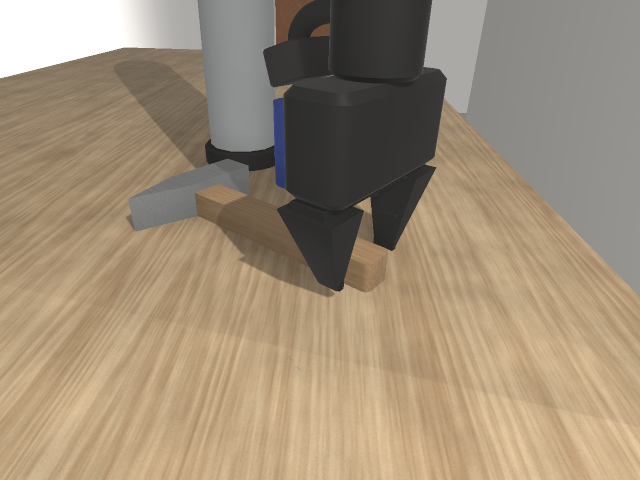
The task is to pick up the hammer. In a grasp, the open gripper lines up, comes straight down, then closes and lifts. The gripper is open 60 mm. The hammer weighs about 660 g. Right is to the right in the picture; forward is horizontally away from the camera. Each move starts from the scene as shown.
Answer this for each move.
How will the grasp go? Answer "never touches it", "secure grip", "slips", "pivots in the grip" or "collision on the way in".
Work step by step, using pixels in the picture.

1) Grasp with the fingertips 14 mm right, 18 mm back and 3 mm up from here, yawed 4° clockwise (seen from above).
Open fingertips: [355, 297] and [408, 259]
Their height above the table: 13 mm
Way in: clear.
The fingers overlap it by 9 mm from their tips.
They meet a corner or a slope.
That's too steep for friction to hold.
Answer: slips

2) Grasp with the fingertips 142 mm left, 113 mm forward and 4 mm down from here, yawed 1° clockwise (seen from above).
Open fingertips: [166, 208] and [220, 188]
Their height above the table: 7 mm
Way in: a finger hits the hammer at [224, 168].
Answer: collision on the way in
